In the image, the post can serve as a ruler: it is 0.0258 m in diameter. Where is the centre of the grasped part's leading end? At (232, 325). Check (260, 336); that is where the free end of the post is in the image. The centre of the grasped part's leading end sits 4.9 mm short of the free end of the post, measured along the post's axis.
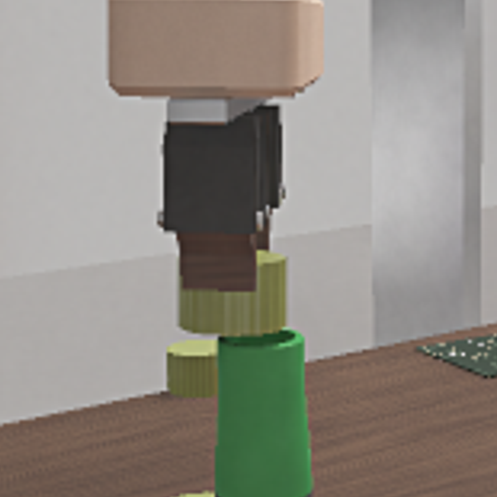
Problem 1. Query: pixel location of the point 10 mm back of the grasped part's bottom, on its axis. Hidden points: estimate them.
(232, 291)
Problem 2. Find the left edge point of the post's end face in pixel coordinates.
(218, 337)
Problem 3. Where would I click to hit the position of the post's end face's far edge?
(259, 326)
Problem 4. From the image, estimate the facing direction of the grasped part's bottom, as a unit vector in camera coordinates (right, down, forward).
[-0.01, 0.99, 0.15]
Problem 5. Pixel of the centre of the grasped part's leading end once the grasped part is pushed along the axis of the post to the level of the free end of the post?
(232, 341)
